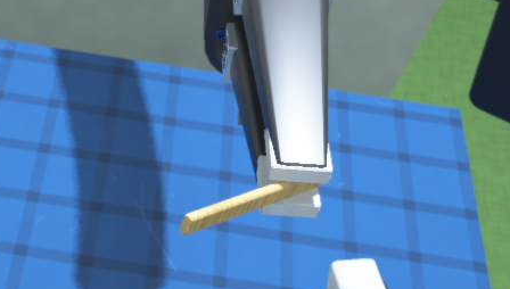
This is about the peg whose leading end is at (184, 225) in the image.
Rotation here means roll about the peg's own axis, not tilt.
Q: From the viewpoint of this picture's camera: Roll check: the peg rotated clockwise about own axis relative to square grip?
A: Yes
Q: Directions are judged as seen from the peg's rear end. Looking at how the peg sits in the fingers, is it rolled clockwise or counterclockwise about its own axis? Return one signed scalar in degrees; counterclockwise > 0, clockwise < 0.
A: +8.1
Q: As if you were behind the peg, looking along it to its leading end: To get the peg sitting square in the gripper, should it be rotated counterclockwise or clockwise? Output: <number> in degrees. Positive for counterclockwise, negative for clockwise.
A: -8.1
